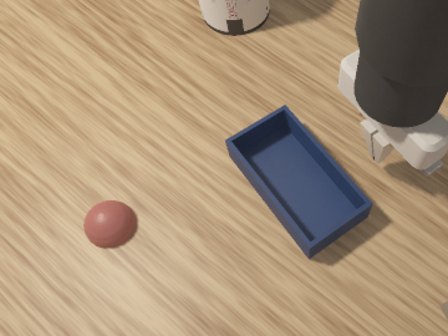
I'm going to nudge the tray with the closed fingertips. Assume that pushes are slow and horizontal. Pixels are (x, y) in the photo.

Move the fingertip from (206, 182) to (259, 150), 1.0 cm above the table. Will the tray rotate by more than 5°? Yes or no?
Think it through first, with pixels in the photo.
In the photo, it goes mostly right.
The center of mass is at (296, 181).
The push's line passes above the center of mass.
Pushing right, above the center of mass, turns it clockwise.
Answer: Yes
